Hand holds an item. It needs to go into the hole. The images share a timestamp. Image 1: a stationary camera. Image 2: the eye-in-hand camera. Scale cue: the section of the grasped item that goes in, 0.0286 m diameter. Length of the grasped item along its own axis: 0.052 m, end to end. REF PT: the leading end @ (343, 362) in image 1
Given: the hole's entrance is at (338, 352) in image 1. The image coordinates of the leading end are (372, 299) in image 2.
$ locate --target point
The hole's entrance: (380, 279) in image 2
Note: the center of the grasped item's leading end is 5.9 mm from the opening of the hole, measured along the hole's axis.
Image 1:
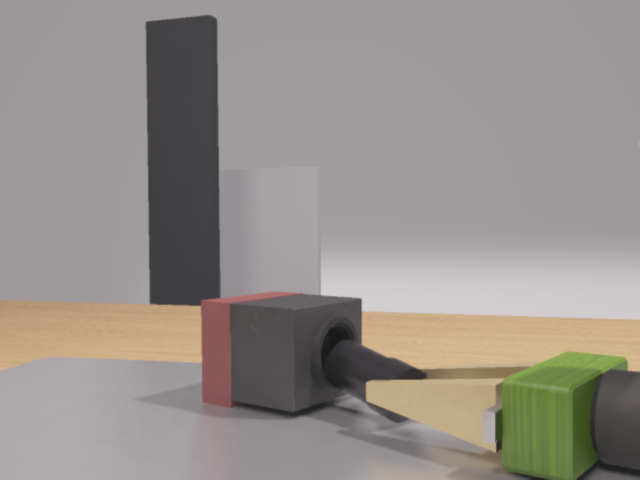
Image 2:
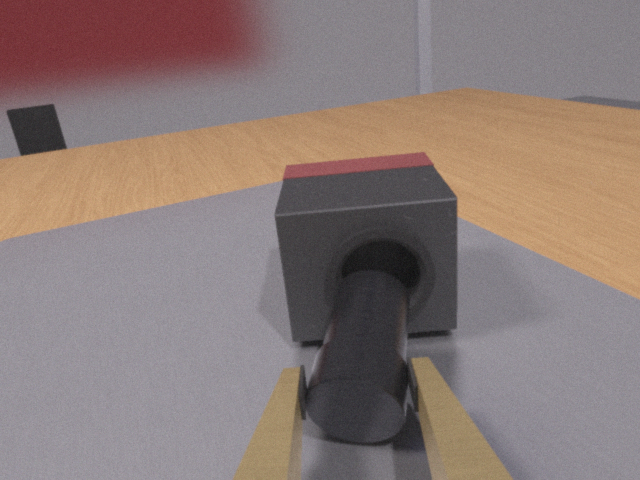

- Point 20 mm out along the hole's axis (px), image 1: (366, 355)
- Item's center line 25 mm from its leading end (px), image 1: (372, 377)
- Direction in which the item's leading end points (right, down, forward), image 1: [-0.64, -0.22, 0.74]
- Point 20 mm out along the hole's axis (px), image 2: (386, 305)
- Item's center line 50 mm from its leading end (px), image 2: (354, 407)
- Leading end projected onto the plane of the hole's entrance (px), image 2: (371, 291)
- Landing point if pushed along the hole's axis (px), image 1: (334, 361)
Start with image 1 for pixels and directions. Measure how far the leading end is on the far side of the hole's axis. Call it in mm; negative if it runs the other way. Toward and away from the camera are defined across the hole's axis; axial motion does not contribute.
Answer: -2.9
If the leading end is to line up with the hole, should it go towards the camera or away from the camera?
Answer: Away
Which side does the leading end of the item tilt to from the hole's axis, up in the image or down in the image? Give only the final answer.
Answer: Up
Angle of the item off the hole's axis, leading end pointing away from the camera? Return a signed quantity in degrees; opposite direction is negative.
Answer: +9
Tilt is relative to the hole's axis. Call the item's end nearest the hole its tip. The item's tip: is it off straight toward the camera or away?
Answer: Away, by 9°.
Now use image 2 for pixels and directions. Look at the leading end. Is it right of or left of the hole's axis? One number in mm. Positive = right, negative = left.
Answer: -4.6
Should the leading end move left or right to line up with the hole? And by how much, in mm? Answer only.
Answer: Right, 4.6 mm
